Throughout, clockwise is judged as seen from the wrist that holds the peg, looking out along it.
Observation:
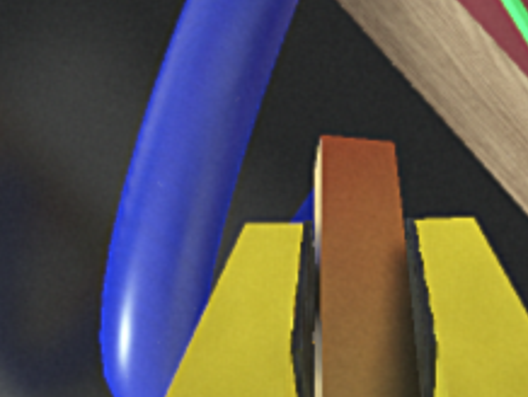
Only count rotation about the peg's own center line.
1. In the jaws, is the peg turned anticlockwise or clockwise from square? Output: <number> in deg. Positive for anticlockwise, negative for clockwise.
-11
